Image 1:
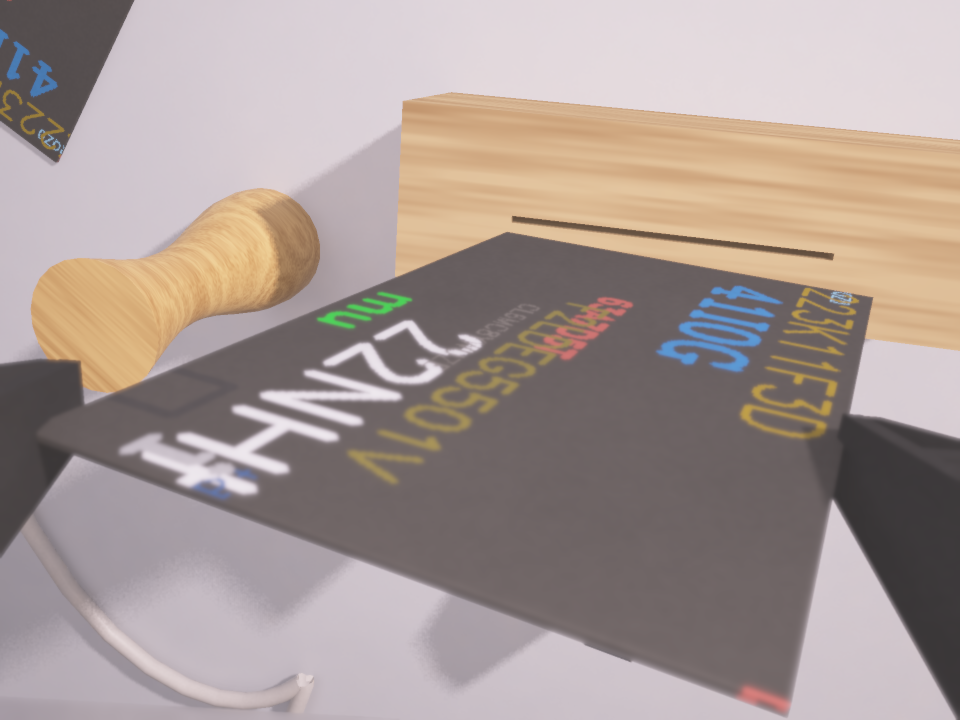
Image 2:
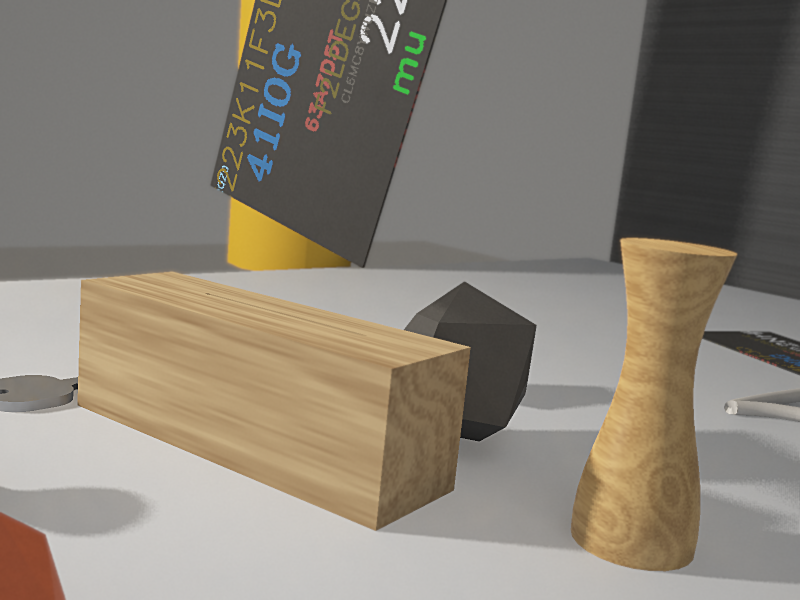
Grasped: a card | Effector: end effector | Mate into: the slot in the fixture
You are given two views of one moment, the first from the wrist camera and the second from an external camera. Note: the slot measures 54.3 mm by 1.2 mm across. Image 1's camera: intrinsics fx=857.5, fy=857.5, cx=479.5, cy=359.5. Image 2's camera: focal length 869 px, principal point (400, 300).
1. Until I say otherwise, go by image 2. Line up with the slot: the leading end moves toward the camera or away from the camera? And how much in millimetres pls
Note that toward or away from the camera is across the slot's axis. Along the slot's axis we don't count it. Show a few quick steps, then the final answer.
Leading end at (282, 224), slot at (280, 313)
Gap along the axis ≈ 22.3 mm
Pushed straight in, it lands at (276, 312)
Its miss has a component of 0.2 px away from the camera
Scale that way ≈ 0.85 px/mm
Offset = 0.2 / 0.85 = 0.2 mm
=> Toward, 0.2 mm

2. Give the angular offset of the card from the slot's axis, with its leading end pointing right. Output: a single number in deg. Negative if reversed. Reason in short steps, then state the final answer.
Leading end at (282, 224)
50 mm back along its center line: (338, 21)
If it were straight, that would be at (297, 14)
The difference has a component of 40.3 px right
At about 4.33 px/mm, that's 40.3 / 4.33 = 9.3 mm
Its tail end leans asin(9.3 / 50) = 11° that way, so its leading end points left
=> -11

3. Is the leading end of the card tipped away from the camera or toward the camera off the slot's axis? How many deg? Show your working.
If it were straight, the card would be seen about 83° from end-on
It's seen about 75° from end-on
Its tail end leans 83 - 75 = 8° toward the camera, so its leading end points away from the camera
=> Away, 8 deg
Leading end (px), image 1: (674, 264)
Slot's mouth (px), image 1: (667, 237)
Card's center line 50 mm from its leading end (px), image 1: (548, 367)
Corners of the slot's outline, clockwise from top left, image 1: (517, 216), (827, 252), (826, 259), (517, 223)
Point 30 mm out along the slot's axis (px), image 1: (666, 280)
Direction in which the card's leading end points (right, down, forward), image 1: [0.44, -0.30, 0.85]
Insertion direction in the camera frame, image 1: [0.21, -0.33, 0.92]
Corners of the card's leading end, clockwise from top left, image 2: (213, 187), (216, 187), (360, 265), (357, 266)
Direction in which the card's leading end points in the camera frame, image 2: [-0.30, 0.90, 0.31]
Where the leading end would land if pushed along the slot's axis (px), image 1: (674, 234)

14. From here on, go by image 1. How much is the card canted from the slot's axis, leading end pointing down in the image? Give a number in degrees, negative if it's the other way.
1

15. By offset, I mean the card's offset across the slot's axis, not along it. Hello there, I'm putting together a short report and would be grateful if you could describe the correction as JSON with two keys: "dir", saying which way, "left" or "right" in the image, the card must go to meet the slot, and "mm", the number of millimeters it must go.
{"dir": "left", "mm": 1.1}

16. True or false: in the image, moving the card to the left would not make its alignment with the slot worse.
True
